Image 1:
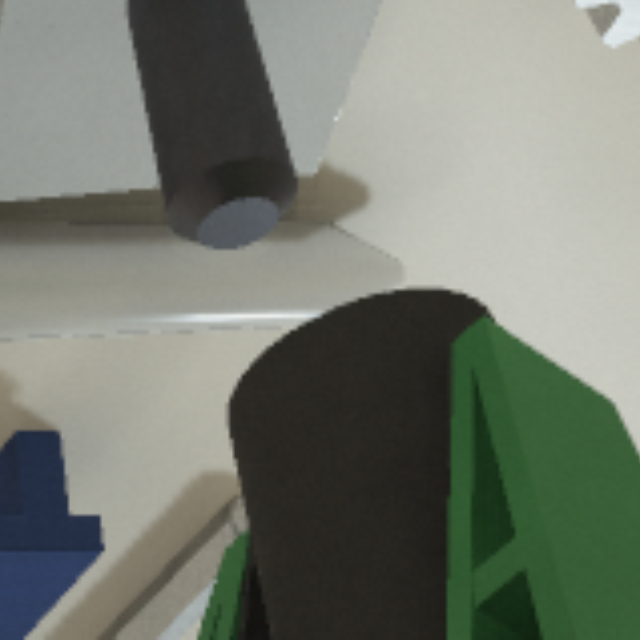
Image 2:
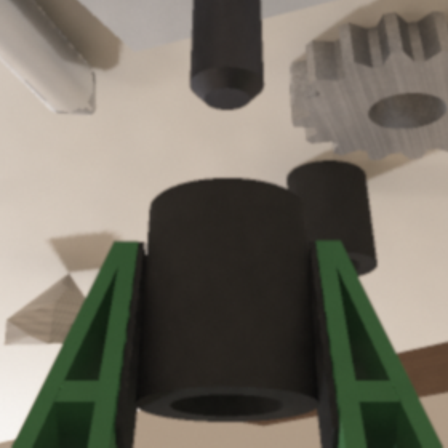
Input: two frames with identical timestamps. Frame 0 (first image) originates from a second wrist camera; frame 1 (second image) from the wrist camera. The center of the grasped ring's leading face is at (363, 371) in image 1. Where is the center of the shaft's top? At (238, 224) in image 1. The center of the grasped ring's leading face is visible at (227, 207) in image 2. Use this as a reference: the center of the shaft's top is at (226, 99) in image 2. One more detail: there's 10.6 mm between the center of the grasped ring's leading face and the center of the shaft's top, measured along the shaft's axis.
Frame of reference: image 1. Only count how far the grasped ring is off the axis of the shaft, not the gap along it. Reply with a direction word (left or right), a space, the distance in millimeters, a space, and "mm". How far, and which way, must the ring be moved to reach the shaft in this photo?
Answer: left 6.0 mm
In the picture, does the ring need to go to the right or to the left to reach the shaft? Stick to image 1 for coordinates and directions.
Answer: It needs to go to the left.
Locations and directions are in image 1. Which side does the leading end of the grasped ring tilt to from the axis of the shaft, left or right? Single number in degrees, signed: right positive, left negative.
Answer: 0
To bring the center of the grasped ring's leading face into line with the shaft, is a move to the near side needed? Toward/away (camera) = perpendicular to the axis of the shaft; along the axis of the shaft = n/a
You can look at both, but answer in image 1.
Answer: Yes
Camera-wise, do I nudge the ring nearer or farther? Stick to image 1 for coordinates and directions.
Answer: nearer
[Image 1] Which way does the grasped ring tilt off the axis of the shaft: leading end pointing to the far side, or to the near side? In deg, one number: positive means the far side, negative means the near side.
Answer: 0
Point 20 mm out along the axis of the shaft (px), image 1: (304, 494)
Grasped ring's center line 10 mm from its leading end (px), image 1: (405, 512)
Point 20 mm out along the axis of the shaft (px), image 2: (226, 263)
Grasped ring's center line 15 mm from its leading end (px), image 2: (227, 341)
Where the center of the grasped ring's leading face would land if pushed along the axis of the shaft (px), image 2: (227, 129)
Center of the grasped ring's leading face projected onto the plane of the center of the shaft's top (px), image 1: (326, 244)
